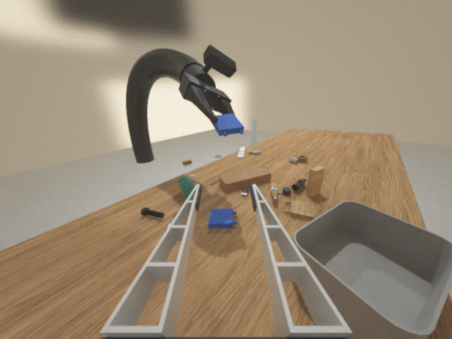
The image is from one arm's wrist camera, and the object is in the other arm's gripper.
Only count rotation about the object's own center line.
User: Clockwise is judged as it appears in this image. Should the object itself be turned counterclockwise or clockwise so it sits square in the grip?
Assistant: Clockwise
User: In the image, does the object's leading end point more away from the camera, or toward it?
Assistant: Toward
